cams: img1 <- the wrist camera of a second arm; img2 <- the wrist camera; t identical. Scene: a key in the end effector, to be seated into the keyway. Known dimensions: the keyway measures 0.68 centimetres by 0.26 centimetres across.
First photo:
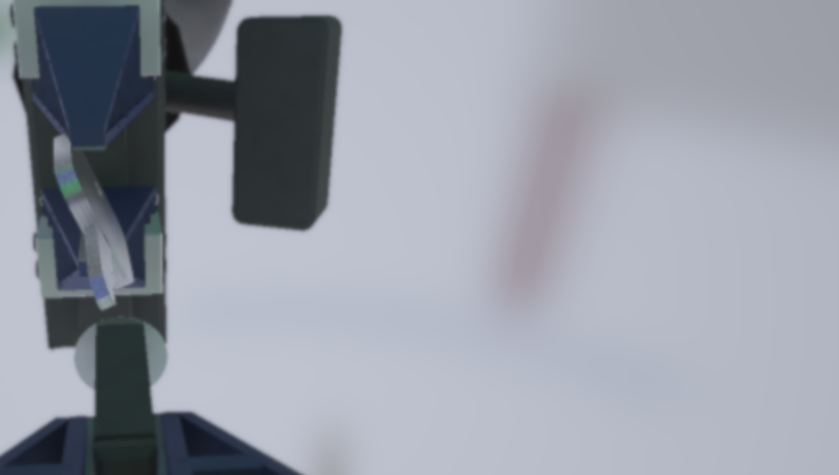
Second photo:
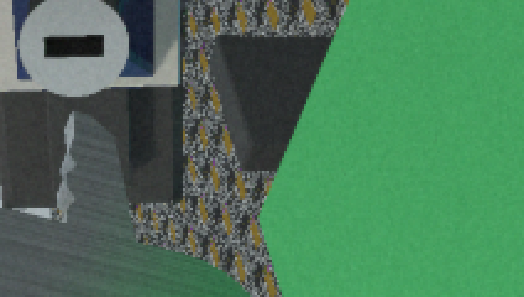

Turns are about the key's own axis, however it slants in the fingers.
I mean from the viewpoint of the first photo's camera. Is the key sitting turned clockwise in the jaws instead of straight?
no
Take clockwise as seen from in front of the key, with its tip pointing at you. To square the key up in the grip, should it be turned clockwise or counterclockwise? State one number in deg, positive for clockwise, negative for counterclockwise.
+23
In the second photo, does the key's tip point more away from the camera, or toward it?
away
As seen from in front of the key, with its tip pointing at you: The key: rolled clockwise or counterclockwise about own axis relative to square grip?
counterclockwise
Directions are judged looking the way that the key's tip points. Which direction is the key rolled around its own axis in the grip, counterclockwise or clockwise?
clockwise
